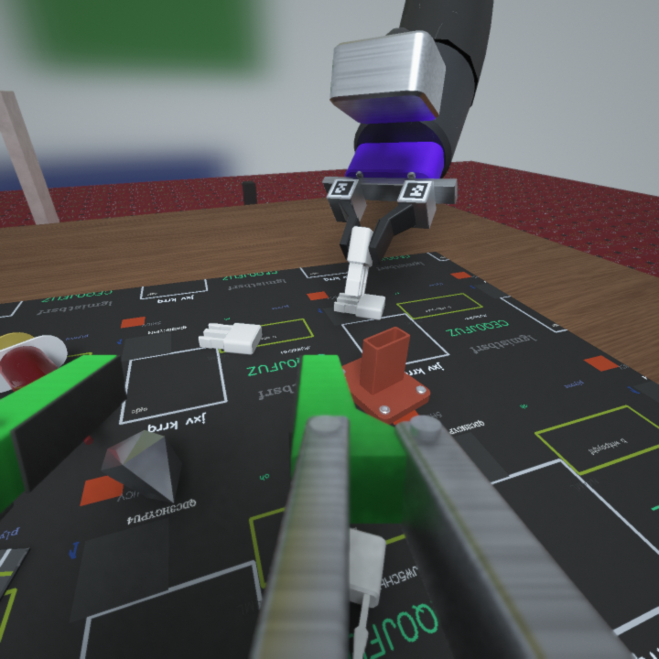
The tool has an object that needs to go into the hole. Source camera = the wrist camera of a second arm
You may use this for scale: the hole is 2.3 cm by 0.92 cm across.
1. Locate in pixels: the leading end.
[354, 295]
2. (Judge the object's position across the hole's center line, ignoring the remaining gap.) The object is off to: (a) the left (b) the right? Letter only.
a
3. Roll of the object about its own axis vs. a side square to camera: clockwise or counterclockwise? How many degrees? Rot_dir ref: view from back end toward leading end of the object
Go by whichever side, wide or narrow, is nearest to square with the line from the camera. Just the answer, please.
Clockwise, 12°
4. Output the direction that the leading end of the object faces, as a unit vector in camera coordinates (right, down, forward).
[-0.15, 0.98, 0.12]
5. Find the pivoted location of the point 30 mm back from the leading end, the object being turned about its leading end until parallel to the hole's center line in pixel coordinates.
[357, 247]
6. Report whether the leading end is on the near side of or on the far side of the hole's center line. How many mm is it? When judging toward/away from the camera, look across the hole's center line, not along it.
Far side, 24.3 mm
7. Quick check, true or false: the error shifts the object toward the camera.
False
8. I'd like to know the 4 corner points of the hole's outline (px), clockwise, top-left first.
[366, 340], [395, 328], [407, 335], [377, 348]
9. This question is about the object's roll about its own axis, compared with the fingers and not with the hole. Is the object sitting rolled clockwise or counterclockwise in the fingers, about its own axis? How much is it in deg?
Counterclockwise, 10°
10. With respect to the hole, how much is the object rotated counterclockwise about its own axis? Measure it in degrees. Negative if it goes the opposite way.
35
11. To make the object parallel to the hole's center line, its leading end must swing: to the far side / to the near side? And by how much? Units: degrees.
Far side, 25°
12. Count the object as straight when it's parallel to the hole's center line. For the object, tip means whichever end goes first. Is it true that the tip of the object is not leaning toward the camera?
No
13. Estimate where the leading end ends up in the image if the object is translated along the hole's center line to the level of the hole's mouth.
[353, 313]
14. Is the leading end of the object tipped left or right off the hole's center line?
Left
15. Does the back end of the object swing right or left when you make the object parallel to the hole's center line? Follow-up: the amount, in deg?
Left, 4°
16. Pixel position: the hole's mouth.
[387, 337]
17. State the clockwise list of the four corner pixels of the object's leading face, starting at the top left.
[344, 294], [352, 294], [364, 296], [357, 296]
